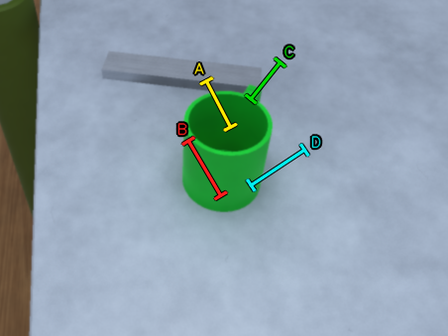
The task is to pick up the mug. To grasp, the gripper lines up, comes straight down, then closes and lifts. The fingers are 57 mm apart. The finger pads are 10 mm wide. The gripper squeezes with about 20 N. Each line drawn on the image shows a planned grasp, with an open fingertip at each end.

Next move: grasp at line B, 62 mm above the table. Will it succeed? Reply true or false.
false
